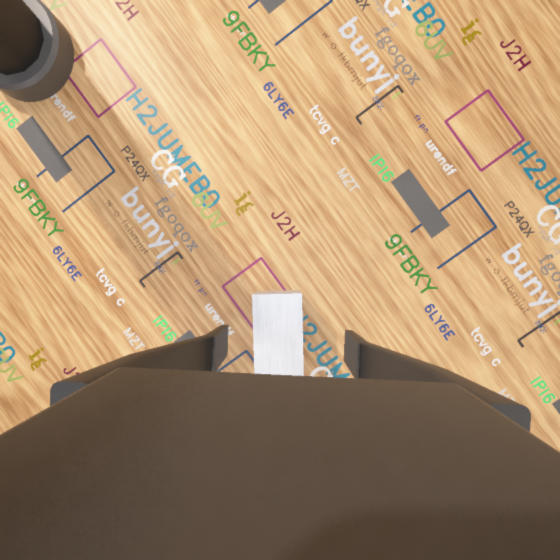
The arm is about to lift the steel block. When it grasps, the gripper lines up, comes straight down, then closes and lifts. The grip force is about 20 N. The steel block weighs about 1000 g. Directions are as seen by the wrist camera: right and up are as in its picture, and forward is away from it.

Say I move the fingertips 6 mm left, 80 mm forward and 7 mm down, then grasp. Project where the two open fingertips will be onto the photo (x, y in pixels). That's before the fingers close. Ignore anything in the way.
(238, 327) and (316, 331)

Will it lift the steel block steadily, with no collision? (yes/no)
yes

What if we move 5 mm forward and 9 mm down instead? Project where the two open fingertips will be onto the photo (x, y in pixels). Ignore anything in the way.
(229, 352) and (342, 357)

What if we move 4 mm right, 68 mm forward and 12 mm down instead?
(247, 335) and (329, 339)

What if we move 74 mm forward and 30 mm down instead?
(243, 353) and (324, 357)

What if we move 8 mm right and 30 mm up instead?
(240, 295) and (357, 299)

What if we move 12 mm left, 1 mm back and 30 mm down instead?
(208, 386) and (325, 392)

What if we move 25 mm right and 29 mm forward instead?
(267, 331) and (366, 335)

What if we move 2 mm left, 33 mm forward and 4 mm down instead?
(234, 334) and (331, 338)

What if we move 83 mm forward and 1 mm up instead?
(245, 319) and (322, 322)
